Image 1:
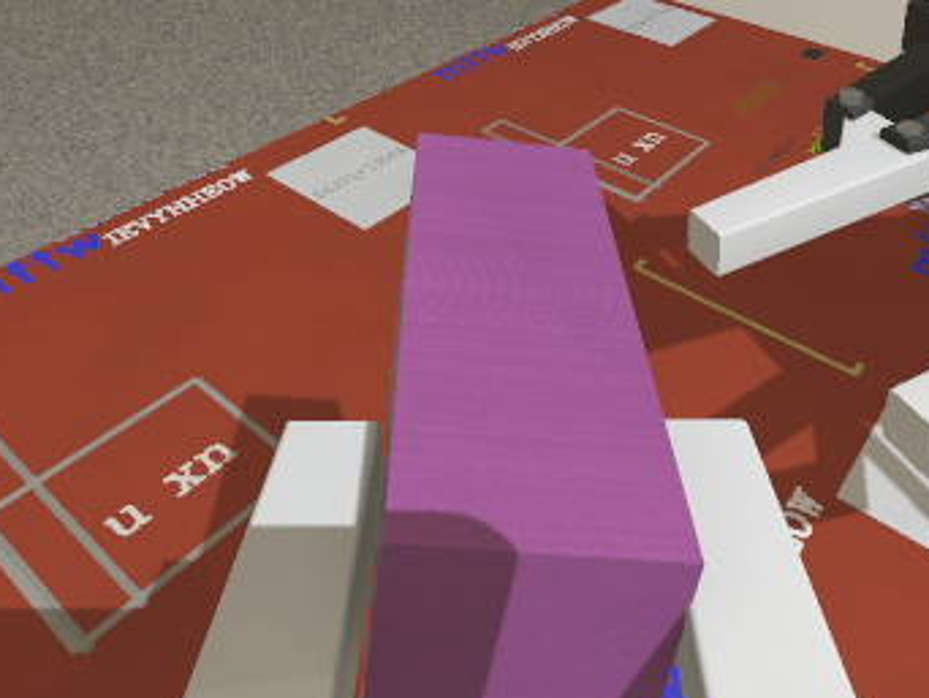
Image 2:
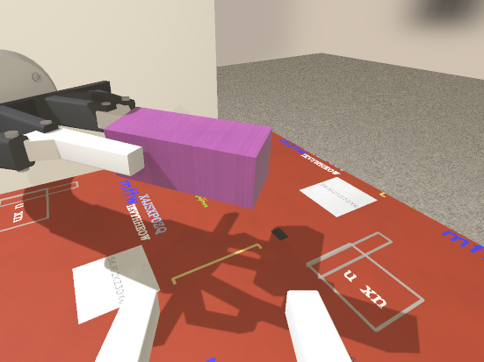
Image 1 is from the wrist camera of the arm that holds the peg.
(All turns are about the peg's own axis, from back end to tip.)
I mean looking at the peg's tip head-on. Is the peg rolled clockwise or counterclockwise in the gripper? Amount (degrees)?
counterclockwise, 8.6°

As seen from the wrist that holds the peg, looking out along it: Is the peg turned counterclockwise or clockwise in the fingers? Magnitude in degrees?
clockwise, 8.6°

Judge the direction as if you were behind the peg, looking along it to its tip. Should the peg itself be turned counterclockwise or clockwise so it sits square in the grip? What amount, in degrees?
counterclockwise, 8.6°

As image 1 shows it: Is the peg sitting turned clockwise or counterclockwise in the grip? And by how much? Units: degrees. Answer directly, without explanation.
clockwise, 8.6°
